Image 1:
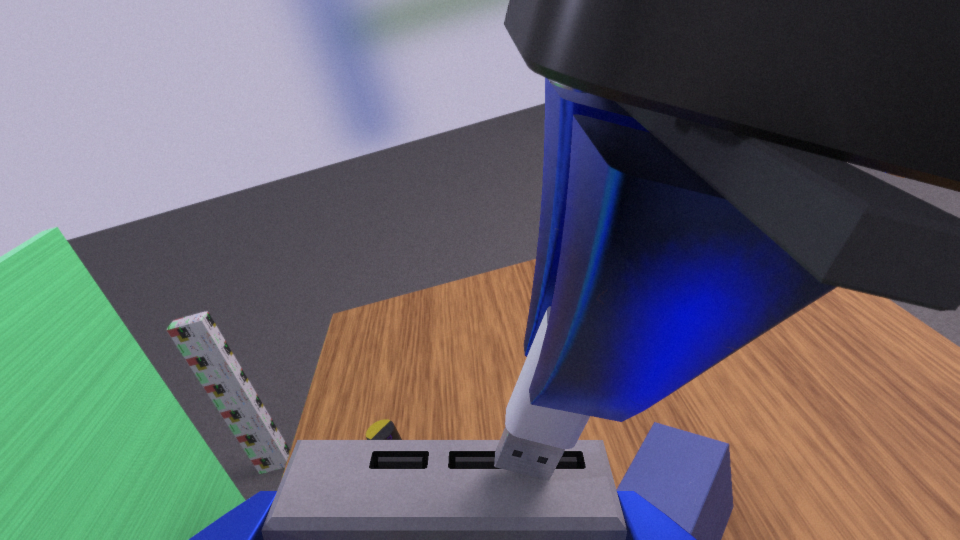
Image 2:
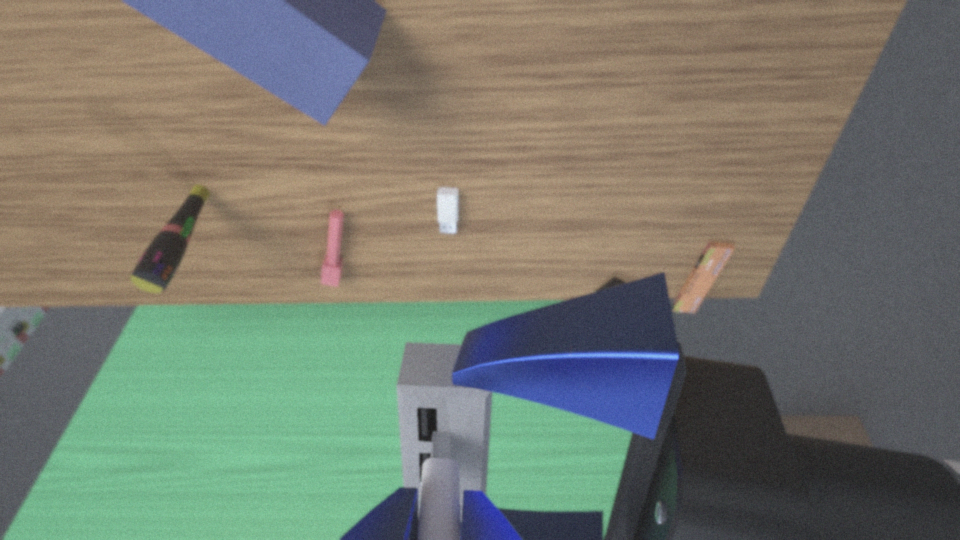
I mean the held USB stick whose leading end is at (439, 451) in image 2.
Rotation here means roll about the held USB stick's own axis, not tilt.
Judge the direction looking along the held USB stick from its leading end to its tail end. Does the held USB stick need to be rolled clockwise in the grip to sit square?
yes

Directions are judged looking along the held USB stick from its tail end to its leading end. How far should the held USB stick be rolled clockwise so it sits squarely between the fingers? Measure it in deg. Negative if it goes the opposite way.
-4

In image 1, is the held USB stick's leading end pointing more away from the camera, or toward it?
away
